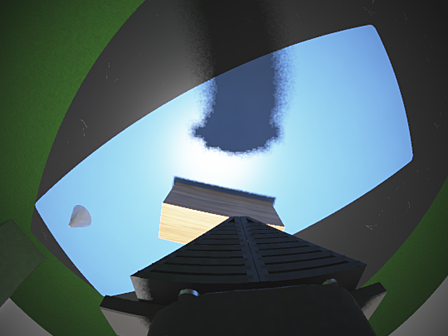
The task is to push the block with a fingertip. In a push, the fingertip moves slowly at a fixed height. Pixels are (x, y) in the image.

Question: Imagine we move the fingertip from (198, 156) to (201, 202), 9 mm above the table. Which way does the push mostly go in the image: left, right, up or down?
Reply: down

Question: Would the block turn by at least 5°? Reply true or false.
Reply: true
